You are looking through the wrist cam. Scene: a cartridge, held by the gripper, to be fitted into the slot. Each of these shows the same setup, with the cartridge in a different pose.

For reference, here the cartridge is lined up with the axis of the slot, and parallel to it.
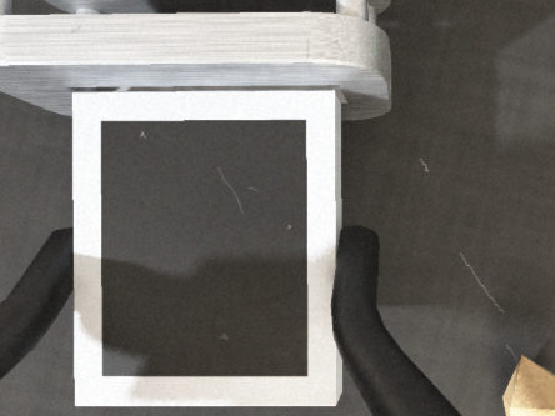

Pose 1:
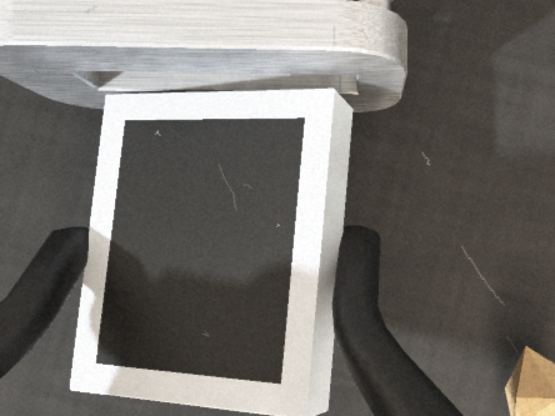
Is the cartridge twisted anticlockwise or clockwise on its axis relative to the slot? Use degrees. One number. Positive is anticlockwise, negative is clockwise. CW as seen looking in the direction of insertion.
+18.2

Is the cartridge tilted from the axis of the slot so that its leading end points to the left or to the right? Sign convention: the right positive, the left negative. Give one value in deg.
+5.8

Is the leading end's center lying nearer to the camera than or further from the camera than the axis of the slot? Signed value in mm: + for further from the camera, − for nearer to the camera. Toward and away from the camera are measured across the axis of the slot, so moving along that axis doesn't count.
+4.8

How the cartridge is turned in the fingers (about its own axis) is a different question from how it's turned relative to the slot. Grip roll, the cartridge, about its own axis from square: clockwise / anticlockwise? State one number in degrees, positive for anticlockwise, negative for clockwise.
+13.5

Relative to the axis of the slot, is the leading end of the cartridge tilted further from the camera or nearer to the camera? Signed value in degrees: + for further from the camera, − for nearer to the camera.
+4.3
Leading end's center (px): (228, 100)
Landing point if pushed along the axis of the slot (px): (228, 90)

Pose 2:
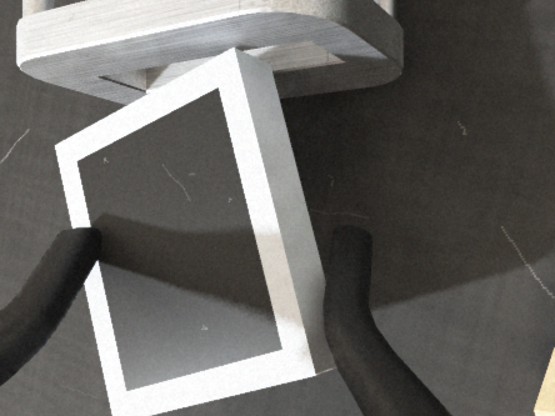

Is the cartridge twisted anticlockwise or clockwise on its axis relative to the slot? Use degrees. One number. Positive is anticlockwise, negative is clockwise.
+0.6

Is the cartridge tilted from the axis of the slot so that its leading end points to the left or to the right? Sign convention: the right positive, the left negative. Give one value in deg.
-12.2

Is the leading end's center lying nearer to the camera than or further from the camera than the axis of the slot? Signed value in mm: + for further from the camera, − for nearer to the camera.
+4.0

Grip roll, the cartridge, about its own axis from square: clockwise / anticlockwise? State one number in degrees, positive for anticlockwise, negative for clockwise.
+24.5

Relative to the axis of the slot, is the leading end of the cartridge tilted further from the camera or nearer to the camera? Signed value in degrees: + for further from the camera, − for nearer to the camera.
+10.5
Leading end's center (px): (157, 105)
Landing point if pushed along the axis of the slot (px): (157, 70)

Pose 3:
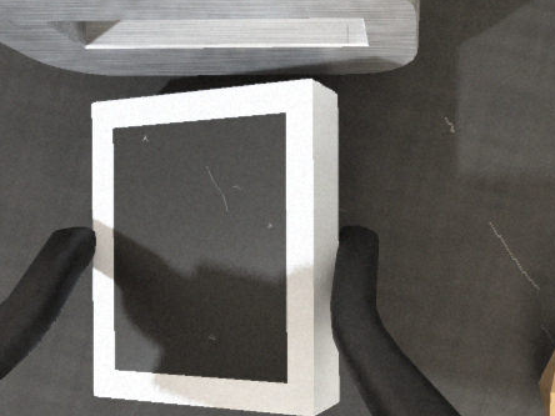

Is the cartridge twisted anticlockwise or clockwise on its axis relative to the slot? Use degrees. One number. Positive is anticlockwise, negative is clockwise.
+18.1

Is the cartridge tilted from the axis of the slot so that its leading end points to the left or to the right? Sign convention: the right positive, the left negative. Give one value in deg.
0.0

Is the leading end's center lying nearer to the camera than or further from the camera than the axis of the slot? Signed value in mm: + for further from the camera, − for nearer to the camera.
+13.9

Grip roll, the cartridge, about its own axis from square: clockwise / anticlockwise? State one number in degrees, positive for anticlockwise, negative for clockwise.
+18.1

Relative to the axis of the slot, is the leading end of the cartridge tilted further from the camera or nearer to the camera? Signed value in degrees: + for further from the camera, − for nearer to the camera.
0.0
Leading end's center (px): (211, 97)
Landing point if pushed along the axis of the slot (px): (211, 61)

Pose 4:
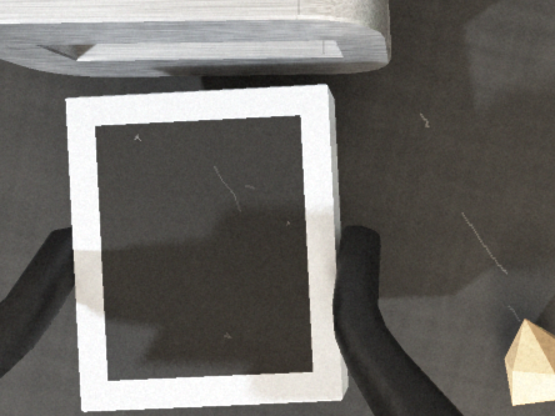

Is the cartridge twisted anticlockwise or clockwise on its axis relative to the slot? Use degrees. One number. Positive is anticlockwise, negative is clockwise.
0.0

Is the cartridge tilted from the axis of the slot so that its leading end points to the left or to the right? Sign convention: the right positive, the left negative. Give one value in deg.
-0.1

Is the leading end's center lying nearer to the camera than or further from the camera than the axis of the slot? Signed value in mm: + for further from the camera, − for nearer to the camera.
+6.4

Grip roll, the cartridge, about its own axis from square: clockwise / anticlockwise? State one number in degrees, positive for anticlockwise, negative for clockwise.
+0.1

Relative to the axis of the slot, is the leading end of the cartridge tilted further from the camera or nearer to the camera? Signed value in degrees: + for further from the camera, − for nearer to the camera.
+6.4
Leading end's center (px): (205, 97)
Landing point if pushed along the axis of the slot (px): (203, 59)

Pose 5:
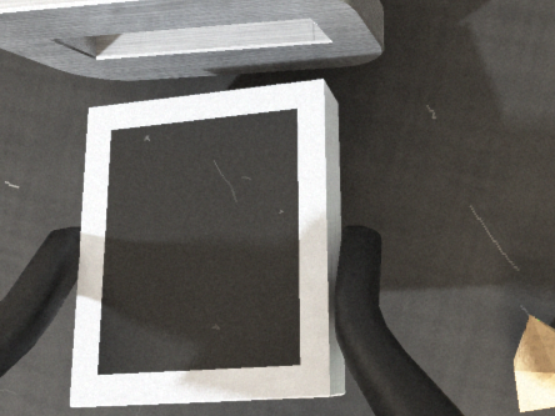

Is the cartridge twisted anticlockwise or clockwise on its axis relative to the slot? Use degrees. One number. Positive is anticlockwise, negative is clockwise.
-1.8

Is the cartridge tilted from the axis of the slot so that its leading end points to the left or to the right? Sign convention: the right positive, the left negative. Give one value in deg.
+2.1

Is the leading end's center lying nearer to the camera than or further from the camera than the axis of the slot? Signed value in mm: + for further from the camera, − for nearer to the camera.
+6.1

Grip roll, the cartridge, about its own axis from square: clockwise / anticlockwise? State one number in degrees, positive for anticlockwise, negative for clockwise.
+8.4

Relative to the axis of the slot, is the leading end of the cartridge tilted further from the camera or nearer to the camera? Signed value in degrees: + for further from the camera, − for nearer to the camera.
+13.2
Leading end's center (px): (214, 104)
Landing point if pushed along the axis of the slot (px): (213, 53)

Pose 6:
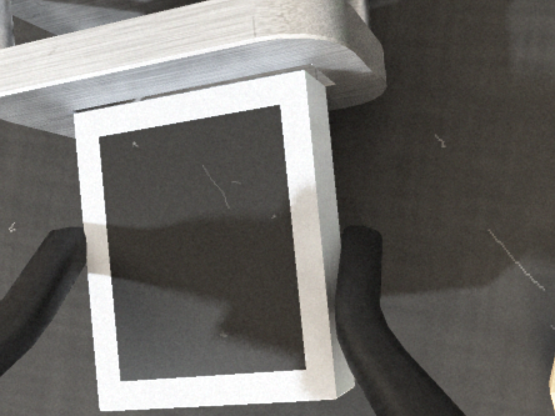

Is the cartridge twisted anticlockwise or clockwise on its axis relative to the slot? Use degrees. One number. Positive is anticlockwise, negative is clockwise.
0.0

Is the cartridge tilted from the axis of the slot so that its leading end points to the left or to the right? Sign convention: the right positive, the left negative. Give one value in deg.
+0.2

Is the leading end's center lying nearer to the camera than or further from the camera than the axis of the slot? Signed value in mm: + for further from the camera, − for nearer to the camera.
-0.3

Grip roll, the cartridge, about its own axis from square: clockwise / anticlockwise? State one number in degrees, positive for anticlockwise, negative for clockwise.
+12.9

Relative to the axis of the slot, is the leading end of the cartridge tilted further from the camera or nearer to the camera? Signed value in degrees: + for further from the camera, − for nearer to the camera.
-0.1
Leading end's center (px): (198, 99)
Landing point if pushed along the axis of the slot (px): (198, 97)

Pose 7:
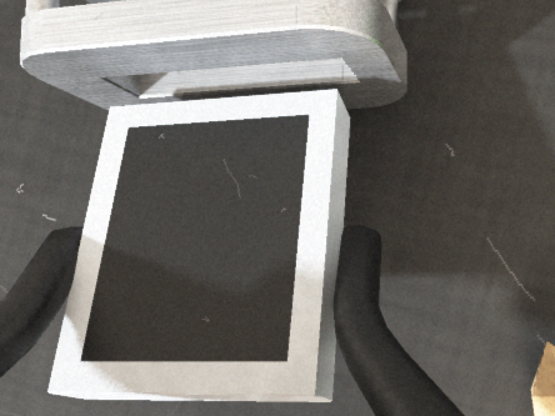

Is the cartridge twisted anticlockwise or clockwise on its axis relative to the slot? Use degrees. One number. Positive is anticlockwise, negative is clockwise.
-1.8

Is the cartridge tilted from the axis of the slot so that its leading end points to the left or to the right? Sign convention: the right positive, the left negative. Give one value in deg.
+5.6

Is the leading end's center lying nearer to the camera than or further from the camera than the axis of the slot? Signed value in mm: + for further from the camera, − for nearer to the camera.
+2.6

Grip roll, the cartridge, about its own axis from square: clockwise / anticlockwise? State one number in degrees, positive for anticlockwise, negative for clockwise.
+8.7

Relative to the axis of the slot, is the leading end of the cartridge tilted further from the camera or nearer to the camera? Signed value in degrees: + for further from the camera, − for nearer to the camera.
+14.4
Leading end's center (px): (231, 111)
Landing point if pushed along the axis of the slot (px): (231, 84)
